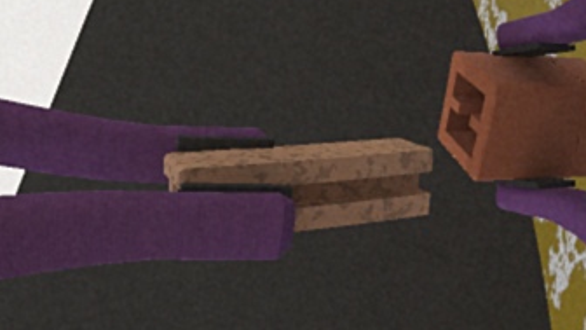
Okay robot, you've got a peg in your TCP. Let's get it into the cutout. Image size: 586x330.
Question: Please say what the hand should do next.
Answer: Swing the peg's rear end 4° up in the image and 10° away from the camera, pivoting on its leading end. Twist it 15° clockwise, as seen from its rear end. Move the peg 10 mm up in the image and 6 mm away from the camera. Then push it straight in.

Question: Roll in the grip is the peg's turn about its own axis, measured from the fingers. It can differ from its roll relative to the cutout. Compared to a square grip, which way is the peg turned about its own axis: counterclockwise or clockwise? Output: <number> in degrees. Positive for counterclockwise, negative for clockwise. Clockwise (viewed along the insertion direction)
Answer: 15

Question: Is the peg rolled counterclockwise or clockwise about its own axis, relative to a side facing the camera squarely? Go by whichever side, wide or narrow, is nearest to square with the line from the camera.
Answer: clockwise

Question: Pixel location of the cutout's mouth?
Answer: (464, 114)

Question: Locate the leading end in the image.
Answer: (415, 174)

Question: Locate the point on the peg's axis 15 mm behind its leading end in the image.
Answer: (336, 182)

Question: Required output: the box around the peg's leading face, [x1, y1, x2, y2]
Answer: [399, 142, 433, 209]

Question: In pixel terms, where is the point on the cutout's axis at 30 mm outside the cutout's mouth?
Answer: (306, 111)

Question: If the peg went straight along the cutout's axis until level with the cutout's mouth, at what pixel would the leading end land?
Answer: (479, 173)
